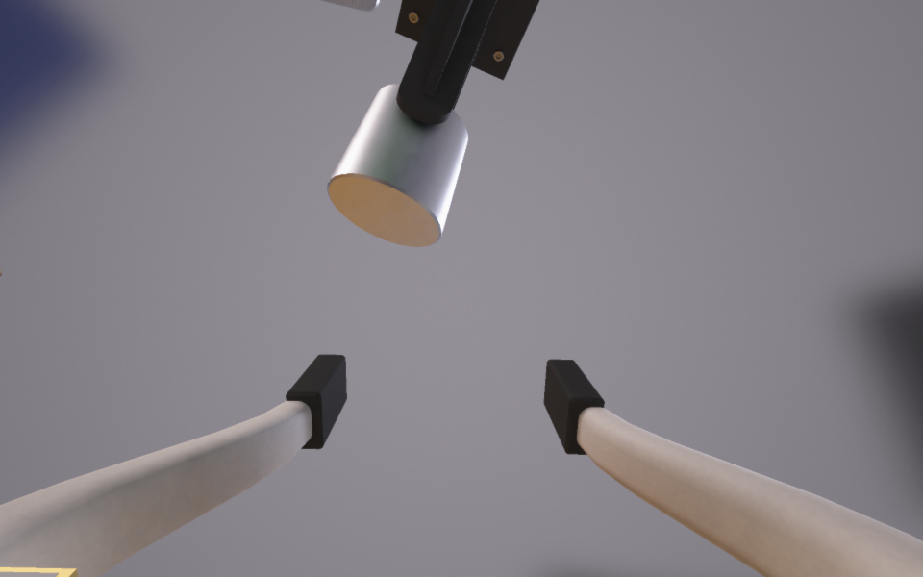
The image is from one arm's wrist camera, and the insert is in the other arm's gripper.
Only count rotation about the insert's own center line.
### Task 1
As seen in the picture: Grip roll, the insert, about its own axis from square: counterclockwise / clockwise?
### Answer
Clockwise

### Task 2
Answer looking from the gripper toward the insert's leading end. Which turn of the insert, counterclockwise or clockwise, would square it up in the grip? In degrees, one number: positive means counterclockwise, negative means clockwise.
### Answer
-9

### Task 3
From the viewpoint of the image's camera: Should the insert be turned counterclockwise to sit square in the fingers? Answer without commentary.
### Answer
Yes

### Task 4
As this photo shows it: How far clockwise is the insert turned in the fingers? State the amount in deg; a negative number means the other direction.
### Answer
9
